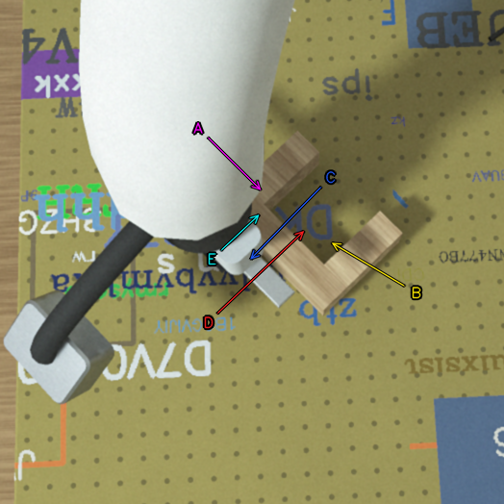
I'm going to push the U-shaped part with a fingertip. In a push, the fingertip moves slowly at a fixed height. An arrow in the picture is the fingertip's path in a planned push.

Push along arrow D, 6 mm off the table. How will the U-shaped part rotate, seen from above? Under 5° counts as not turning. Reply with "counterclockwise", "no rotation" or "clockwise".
no rotation
